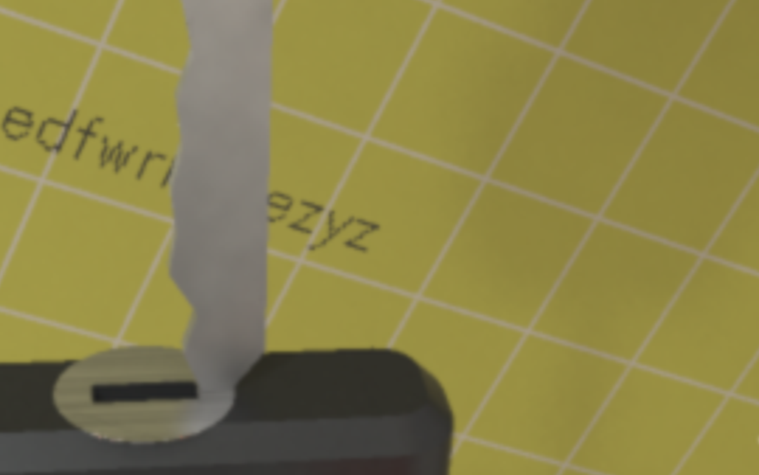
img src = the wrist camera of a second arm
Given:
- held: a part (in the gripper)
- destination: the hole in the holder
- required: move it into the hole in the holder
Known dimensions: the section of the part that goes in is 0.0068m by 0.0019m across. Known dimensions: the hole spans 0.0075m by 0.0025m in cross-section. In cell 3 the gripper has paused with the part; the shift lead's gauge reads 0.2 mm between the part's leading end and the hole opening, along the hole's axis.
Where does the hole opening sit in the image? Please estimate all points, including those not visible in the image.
(144, 392)

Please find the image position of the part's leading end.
(215, 384)

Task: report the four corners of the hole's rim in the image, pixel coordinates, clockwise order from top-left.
(90, 385), (195, 380), (198, 399), (92, 404)

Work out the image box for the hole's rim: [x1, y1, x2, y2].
[90, 380, 198, 404]

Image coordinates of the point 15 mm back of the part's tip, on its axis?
(216, 185)

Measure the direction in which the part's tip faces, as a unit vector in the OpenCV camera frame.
[0.01, 0.84, 0.55]

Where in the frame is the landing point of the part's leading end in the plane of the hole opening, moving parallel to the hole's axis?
(215, 386)

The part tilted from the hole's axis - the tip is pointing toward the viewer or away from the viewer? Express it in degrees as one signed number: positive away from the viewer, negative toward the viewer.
-2.8

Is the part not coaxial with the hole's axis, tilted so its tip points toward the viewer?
yes

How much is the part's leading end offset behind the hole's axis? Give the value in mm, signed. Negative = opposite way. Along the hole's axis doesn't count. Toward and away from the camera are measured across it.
+0.8

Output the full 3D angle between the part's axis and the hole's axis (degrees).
2.8°
